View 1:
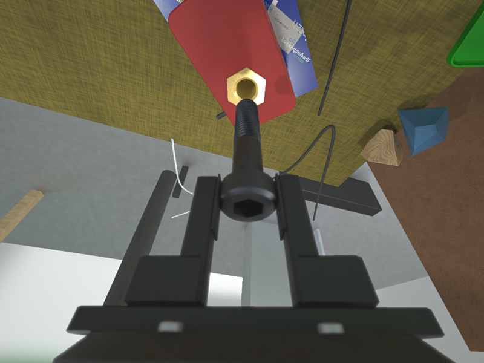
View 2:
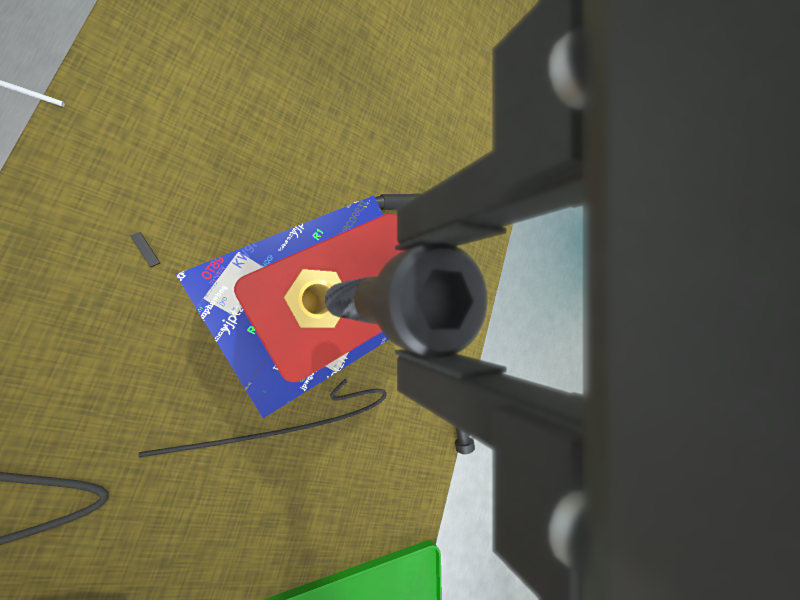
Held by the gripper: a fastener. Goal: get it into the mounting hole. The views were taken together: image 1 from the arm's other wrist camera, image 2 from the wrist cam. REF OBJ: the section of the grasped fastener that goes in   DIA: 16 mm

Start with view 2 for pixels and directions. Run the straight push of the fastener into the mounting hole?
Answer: Not yet. Swing the fastener's back end 2° up in the image, pivoting on its tip. Move the fastener 3 mm left and 2 mm up in the image. Then slide it straight in.
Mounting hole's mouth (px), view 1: [246, 90]
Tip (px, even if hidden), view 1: [246, 108]
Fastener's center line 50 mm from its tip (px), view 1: [247, 154]
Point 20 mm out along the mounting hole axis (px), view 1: [244, 102]
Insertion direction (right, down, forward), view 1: [0.05, -0.75, 0.66]
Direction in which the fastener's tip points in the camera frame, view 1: [0.01, -0.74, 0.67]
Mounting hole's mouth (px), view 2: [318, 298]
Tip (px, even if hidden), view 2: [341, 299]
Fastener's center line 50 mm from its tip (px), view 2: [384, 299]
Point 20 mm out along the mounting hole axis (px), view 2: [326, 297]
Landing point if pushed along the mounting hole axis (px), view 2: [324, 302]
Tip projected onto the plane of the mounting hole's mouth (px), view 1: [248, 86]
